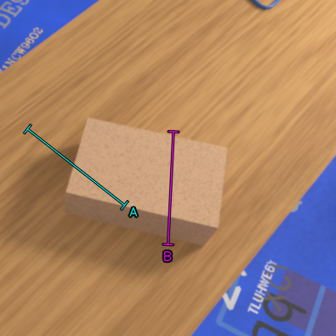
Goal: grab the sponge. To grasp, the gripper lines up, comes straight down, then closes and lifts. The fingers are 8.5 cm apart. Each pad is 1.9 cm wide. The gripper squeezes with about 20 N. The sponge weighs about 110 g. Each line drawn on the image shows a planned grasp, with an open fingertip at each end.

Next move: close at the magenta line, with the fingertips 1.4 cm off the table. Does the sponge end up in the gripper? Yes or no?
Yes
